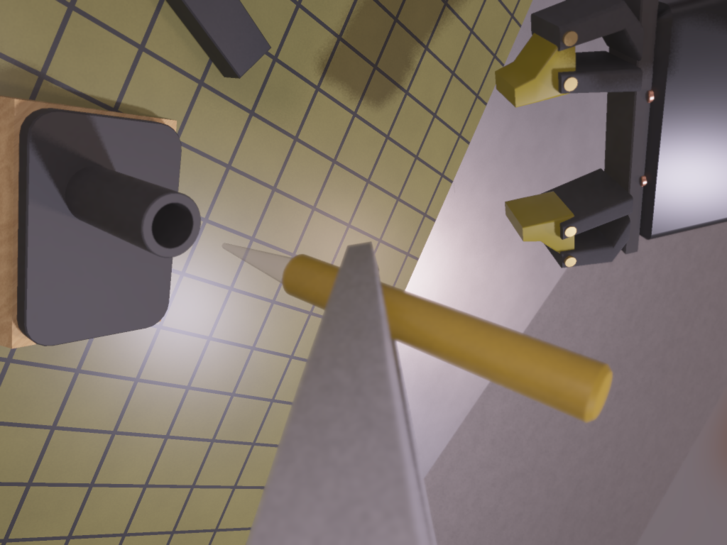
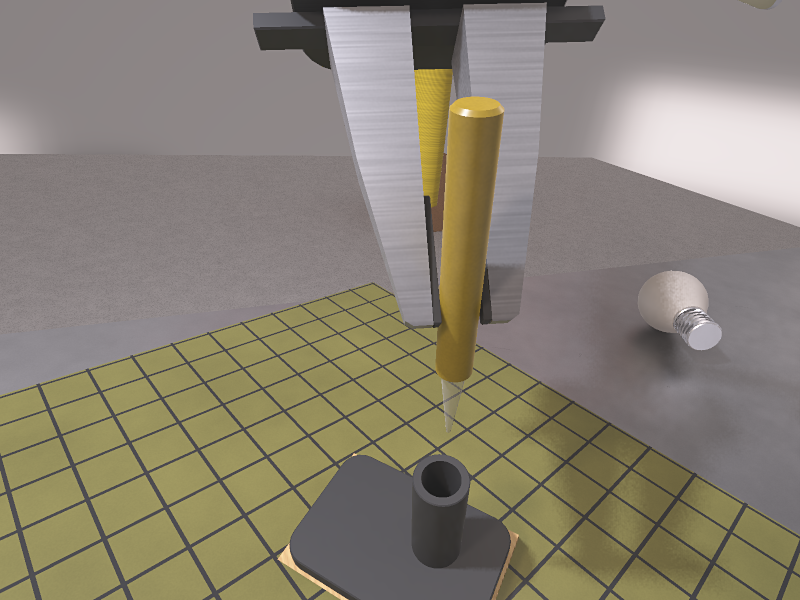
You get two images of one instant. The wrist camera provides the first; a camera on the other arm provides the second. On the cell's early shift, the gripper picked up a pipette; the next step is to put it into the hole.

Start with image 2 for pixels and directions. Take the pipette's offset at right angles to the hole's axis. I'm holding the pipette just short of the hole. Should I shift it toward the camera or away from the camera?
I should shift it toward the camera.

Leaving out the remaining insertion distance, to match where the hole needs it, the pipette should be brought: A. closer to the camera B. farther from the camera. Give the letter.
A

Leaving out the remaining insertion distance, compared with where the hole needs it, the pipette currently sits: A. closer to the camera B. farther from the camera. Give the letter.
B

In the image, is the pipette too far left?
No

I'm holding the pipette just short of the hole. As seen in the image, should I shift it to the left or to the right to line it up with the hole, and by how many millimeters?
To the left, 1 mm

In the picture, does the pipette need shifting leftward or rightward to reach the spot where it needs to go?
It needs shifting leftward.
